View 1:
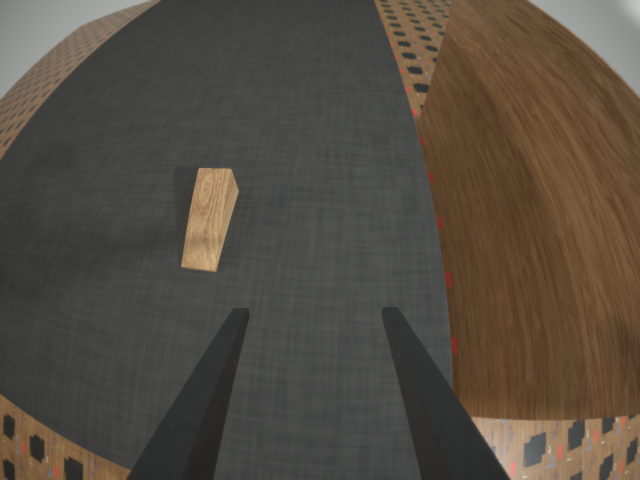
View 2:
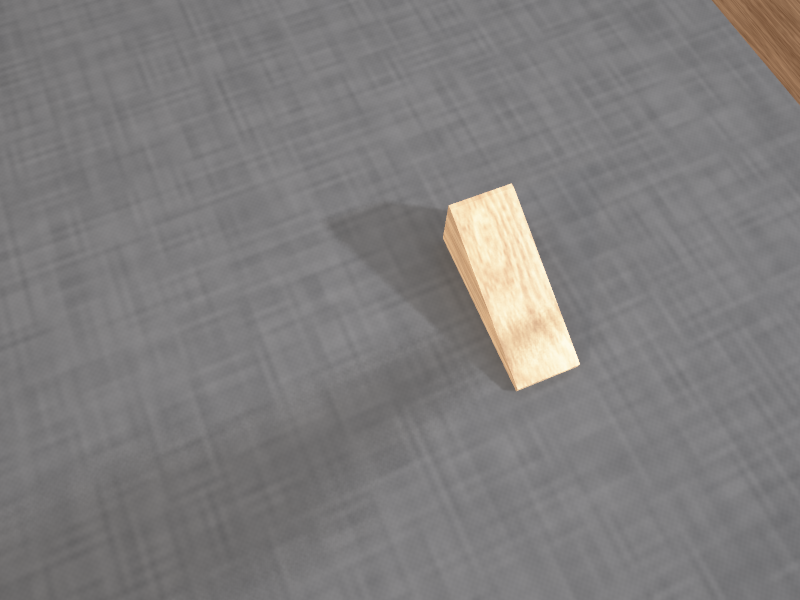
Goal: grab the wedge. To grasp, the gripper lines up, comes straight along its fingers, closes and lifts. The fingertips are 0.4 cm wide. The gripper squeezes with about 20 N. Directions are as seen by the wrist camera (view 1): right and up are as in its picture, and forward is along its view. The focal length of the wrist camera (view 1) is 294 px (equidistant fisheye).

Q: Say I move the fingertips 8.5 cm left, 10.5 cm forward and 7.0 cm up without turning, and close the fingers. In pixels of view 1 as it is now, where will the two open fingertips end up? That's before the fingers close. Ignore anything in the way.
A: (180, 189) and (242, 186)

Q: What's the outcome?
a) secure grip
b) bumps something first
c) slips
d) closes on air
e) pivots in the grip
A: a

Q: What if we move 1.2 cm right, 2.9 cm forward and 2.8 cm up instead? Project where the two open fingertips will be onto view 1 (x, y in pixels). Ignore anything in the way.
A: (286, 242) and (394, 242)

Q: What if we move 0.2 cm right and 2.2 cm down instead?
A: (255, 361) and (383, 359)
